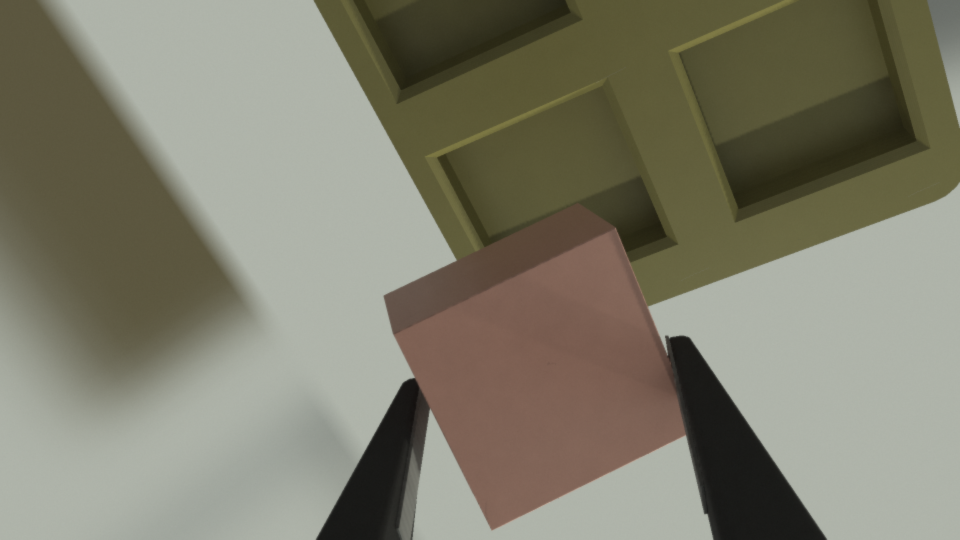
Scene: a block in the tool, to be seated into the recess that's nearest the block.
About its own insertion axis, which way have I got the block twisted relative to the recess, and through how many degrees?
Clockwise, through 3 degrees.
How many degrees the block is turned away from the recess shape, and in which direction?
3° clockwise
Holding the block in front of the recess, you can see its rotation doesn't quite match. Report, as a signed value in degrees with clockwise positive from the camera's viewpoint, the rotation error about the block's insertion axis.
+3 degrees
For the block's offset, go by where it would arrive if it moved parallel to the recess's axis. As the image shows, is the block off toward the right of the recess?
No
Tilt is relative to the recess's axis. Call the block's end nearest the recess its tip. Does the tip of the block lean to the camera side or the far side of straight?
It leans to the far side, by 15°.
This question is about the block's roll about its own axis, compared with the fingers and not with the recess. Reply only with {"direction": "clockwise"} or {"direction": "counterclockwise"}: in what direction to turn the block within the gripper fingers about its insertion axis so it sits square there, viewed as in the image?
{"direction": "clockwise"}
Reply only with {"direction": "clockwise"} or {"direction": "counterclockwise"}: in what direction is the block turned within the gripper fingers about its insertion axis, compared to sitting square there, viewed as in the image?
{"direction": "counterclockwise"}
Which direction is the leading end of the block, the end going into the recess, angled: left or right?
left
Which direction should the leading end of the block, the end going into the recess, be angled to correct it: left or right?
right
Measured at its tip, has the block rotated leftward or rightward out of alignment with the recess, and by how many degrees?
Leftward, 13°
